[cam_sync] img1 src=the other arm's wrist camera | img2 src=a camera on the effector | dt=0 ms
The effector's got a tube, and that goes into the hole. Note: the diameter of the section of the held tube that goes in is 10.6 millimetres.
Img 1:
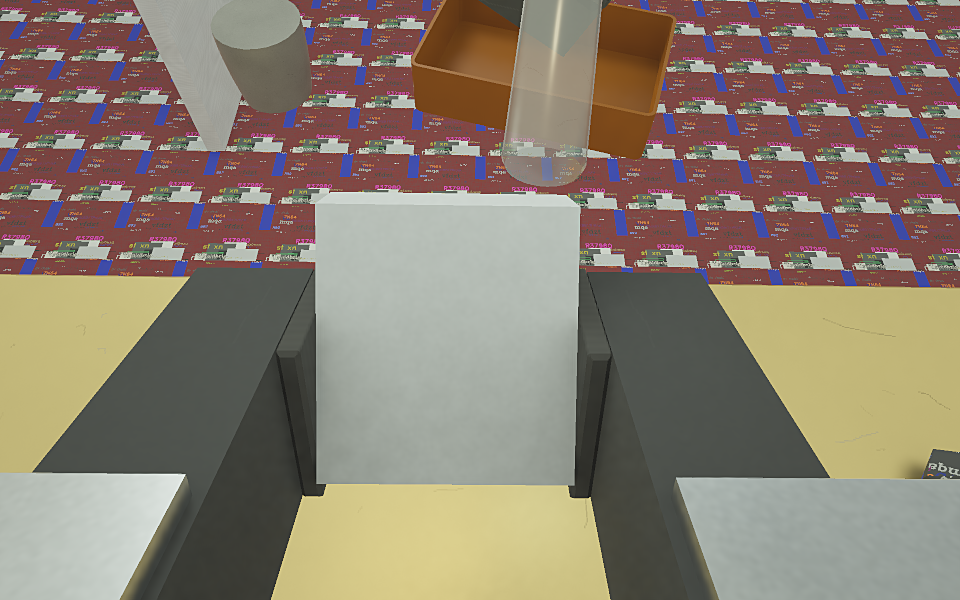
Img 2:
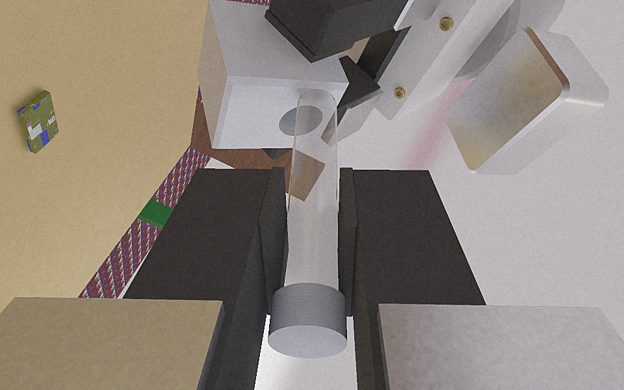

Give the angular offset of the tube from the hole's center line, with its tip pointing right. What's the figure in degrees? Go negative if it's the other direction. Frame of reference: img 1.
-7
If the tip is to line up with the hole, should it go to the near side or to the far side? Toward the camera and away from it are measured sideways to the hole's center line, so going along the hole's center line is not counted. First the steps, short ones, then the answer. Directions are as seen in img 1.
Img 1: tip at (542, 167), hole at (449, 200)
Img 2: tip at (317, 104), hole at (300, 121)
Let g be the gap along the axis, d the offset away from img 1's camera, and s the offset to the right in img 1
s ≈ 11.4 mm
In img 1 it looks 4.2 mm out along the axis: 1.0 g - 0.09 d + 0.01 s = 4.2
In img 2 it looks 5.5 mm across the axis (right is positive): -0.85 d + 0.53 s = 5.5
Solving: g = 4.1 mm, d = 0.6 mm
So: near side
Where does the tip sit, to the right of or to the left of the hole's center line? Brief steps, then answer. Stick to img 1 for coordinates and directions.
Tip at (542, 167), hole at (449, 200)
Gap along the axis ≈ 4.2 mm
Pushed straight in, it lands at (542, 202)
Its miss has a component of 92.5 px right
Scale that way ≈ 8.08 px/mm
Offset = 92.5 / 8.08 = 11.4 mm
So: right
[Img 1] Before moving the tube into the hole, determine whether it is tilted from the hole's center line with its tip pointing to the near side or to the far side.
near side
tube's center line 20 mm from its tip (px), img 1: (558, 35)
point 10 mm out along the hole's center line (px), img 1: (450, 118)
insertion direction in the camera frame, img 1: [-0.01, 1.00, 0.06]
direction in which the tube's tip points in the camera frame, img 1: [-0.14, 0.94, -0.30]
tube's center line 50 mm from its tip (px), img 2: (310, 262)
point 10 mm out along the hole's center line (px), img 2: (310, 148)
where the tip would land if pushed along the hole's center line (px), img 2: (312, 92)
